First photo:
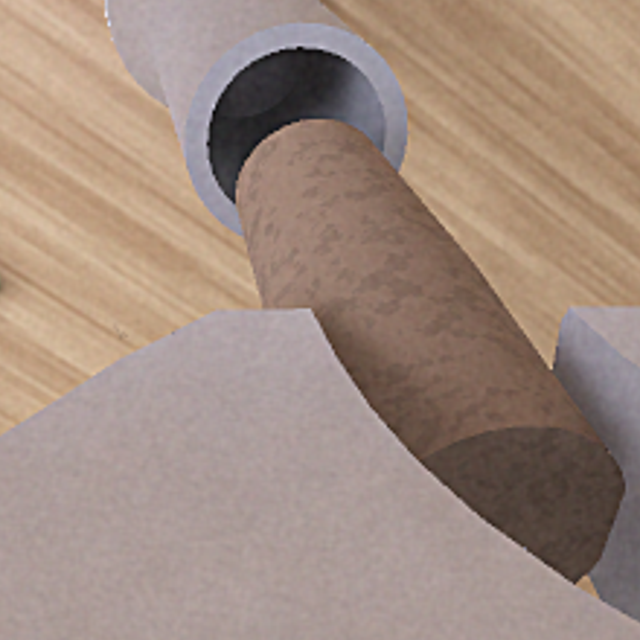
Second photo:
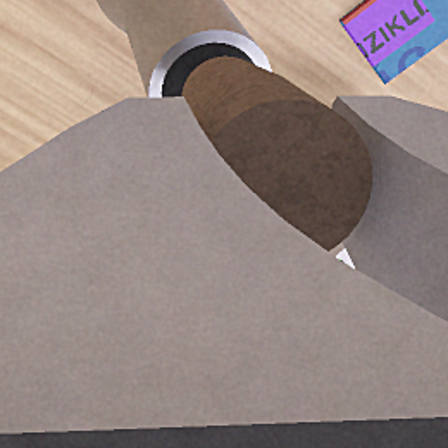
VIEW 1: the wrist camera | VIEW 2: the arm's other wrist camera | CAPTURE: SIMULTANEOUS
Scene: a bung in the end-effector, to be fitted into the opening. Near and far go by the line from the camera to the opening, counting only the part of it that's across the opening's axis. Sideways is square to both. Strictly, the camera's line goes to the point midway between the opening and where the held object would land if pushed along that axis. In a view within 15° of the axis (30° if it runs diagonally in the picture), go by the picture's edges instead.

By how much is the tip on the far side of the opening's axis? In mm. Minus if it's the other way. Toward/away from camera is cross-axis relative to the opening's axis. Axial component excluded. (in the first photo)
1.6

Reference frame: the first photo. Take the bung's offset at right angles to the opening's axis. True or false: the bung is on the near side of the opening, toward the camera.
False

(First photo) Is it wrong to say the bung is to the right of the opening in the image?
Yes

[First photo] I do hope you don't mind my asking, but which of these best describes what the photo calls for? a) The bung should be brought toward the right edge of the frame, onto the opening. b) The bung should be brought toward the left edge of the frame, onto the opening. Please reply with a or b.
a

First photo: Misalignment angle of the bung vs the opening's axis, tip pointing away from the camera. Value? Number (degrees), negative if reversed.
-13

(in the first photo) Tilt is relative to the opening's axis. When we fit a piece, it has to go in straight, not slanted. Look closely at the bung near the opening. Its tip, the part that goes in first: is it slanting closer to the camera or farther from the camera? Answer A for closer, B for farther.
A
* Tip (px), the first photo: (309, 188)
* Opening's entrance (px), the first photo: (296, 139)
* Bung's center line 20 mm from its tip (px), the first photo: (379, 325)
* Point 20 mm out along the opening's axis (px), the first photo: (340, 208)
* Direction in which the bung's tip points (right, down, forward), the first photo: [-0.16, -0.63, 0.76]
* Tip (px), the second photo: (223, 98)
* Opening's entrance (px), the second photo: (210, 90)
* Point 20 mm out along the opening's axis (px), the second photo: (240, 147)
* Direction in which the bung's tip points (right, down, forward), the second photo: [0.03, -0.29, 0.96]
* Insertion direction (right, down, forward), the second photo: [-0.07, -0.48, 0.87]
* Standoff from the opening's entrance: 8.1 mm
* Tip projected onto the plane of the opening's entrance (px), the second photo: (212, 78)
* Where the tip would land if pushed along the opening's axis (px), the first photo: (293, 162)
